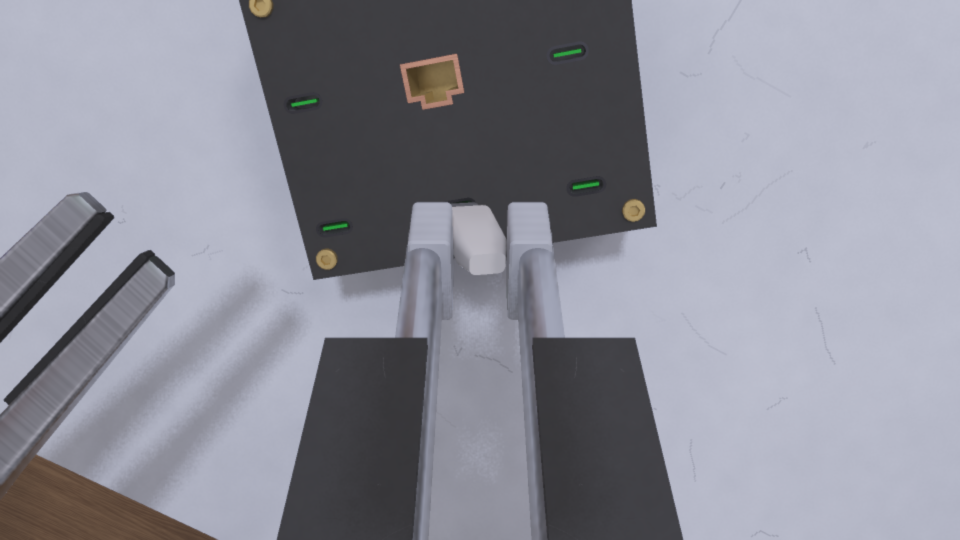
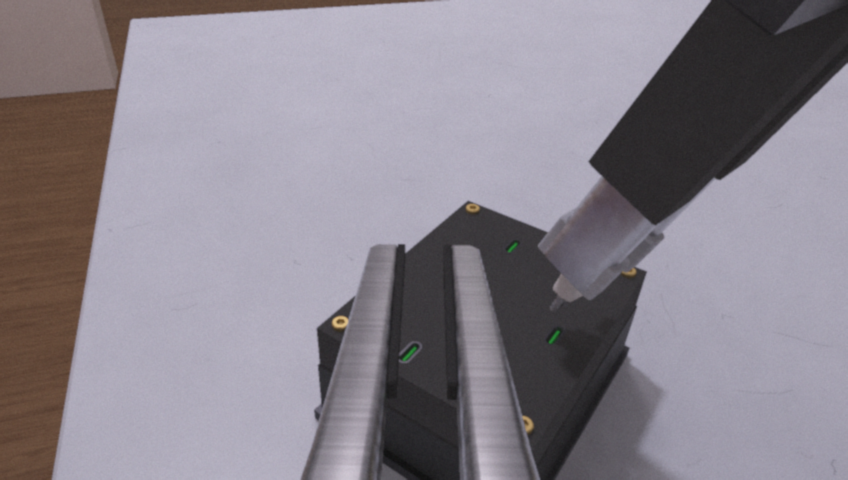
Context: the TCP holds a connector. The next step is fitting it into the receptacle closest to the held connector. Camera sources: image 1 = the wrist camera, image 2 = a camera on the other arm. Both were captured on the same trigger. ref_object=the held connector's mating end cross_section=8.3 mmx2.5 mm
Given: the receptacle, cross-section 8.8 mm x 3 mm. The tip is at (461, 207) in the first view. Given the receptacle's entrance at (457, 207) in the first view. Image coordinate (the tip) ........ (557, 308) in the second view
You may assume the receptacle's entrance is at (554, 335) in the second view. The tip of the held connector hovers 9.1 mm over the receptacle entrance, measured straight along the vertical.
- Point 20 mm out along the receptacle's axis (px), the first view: (448, 226)
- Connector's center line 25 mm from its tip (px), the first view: (482, 253)
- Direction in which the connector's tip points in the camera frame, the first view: [-0.20, -0.48, 0.85]
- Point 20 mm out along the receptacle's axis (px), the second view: (565, 288)
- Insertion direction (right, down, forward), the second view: [-0.03, 0.80, 0.60]
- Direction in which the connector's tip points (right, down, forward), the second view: [-0.36, 0.78, 0.51]
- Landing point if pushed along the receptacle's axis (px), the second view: (552, 328)
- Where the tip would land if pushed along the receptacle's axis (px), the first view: (465, 199)
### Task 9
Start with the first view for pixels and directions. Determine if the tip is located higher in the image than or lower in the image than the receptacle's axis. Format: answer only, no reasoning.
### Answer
Higher
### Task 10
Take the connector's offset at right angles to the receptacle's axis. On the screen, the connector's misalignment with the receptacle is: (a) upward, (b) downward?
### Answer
(a) upward
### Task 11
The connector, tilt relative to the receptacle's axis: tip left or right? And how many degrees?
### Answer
Left, 16 degrees
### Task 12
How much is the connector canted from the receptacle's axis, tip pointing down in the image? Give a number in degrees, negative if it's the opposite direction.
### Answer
-11
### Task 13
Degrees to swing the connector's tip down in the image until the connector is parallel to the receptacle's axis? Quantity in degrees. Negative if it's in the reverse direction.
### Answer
+11
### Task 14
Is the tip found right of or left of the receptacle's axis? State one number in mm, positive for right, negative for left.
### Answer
+2.1
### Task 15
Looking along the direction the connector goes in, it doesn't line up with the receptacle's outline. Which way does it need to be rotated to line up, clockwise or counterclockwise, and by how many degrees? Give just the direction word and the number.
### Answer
counterclockwise 11
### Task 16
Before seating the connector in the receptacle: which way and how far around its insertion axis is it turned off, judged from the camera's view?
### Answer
clockwise 11°
